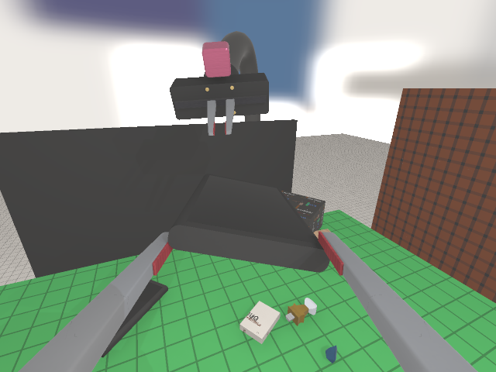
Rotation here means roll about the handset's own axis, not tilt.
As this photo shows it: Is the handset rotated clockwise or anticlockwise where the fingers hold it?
Clockwise

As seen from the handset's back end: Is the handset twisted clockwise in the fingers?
Yes

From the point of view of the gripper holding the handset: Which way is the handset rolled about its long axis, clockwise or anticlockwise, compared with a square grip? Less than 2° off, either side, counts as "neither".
Clockwise
